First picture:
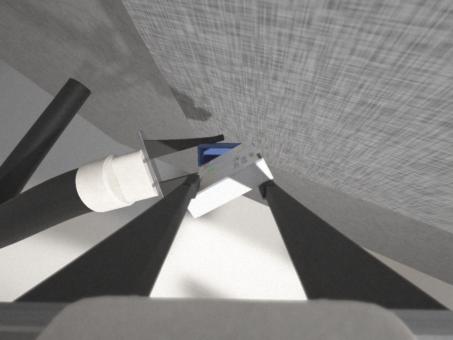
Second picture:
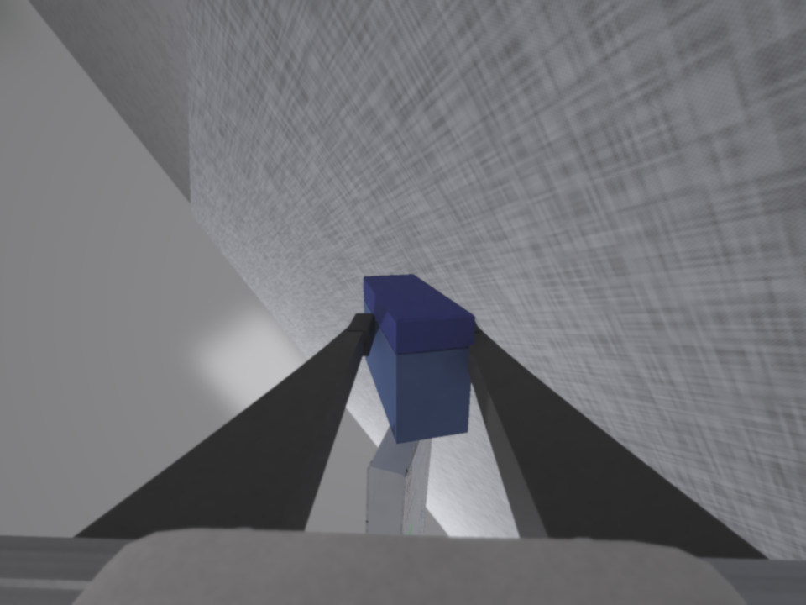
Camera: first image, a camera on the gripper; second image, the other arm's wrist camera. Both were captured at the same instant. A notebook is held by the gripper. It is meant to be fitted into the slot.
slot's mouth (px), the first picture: (226, 156)
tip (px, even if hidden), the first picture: (228, 158)
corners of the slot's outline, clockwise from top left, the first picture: (199, 148), (252, 149), (252, 165), (200, 164)
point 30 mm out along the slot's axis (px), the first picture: (224, 161)
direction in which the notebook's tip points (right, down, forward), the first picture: [0.02, -0.28, 0.96]
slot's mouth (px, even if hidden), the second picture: (406, 389)
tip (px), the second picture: (407, 424)
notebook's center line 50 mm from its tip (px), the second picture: (401, 512)
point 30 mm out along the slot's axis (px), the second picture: (406, 450)
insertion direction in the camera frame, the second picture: [0.00, -0.96, -0.28]
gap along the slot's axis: 19.5 mm
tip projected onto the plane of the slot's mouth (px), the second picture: (407, 384)
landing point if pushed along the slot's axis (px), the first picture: (229, 155)

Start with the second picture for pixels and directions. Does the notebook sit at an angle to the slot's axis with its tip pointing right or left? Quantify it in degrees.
right, 3°

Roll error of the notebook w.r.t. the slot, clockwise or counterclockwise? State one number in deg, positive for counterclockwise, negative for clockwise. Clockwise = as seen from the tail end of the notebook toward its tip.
+30

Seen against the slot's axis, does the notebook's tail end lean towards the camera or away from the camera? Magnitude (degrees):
away, 2°

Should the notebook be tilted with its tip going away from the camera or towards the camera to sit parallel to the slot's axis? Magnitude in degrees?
away, 2°

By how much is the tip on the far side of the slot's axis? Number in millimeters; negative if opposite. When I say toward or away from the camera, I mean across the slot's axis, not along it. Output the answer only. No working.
+4.0

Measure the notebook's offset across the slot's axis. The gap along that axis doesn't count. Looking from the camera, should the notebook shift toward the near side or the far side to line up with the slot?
Near side

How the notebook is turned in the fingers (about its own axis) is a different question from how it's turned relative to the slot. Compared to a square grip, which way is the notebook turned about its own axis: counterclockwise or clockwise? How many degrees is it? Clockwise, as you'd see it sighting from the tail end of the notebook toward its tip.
counterclockwise, 30°

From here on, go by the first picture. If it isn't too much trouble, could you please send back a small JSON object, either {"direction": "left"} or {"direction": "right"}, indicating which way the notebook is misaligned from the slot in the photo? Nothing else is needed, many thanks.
{"direction": "right"}
